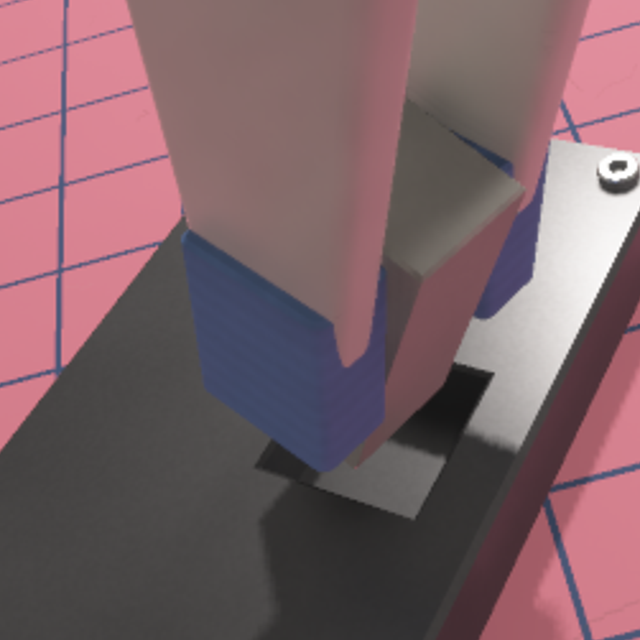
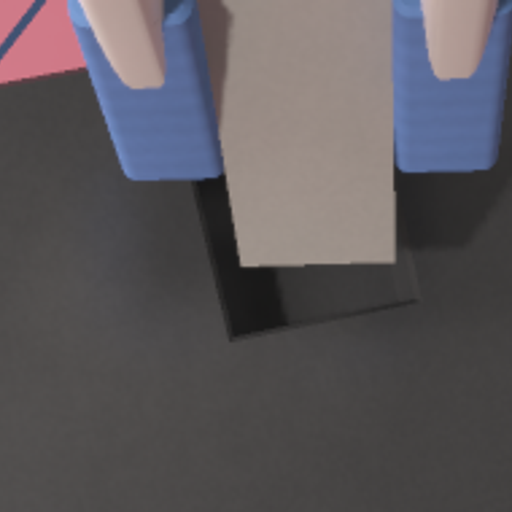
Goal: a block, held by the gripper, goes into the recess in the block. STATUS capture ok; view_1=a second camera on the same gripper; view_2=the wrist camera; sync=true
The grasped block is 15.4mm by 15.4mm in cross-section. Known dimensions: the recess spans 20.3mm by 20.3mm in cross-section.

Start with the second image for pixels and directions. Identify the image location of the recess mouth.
(302, 216)
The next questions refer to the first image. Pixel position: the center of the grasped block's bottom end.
(348, 384)
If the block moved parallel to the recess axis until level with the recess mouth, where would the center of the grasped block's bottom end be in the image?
(363, 422)
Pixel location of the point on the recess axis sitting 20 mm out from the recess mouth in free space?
(333, 309)
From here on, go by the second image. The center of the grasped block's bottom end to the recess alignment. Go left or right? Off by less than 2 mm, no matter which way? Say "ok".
ok
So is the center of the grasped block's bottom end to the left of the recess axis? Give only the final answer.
no
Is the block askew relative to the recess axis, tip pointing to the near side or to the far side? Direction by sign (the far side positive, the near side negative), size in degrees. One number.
-20.3
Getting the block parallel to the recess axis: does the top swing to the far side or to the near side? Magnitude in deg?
near side, 20.3 deg
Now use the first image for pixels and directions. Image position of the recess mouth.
(374, 420)
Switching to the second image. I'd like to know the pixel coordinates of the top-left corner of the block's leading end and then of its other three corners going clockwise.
(246, 144), (387, 139), (390, 261), (245, 265)
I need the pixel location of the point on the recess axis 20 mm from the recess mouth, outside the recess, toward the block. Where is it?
(318, 137)
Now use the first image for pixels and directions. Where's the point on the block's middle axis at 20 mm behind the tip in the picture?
(378, 286)
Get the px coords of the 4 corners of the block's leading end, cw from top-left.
(257, 382), (343, 307), (437, 386), (354, 467)
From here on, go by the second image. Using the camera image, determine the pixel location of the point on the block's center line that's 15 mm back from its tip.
(306, 76)
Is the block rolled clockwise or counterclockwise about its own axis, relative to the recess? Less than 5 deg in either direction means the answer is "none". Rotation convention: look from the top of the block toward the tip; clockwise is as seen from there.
clockwise
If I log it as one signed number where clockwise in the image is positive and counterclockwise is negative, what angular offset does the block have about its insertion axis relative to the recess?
13.4°
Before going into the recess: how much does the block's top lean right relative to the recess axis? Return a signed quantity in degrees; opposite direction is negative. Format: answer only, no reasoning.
-12.7
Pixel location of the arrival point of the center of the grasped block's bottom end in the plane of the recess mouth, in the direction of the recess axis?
(311, 227)
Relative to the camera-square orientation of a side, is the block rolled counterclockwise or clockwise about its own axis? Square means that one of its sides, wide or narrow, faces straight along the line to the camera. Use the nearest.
clockwise
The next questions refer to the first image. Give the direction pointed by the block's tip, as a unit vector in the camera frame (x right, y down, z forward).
[-0.17, 0.57, 0.81]
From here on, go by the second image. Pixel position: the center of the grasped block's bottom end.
(317, 202)
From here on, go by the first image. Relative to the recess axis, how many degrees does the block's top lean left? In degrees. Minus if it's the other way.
-18.6
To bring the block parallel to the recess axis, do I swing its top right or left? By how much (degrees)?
left, 18.6 deg
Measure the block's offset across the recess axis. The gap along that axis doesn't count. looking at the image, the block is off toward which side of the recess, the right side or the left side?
the left side
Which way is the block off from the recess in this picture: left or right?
left
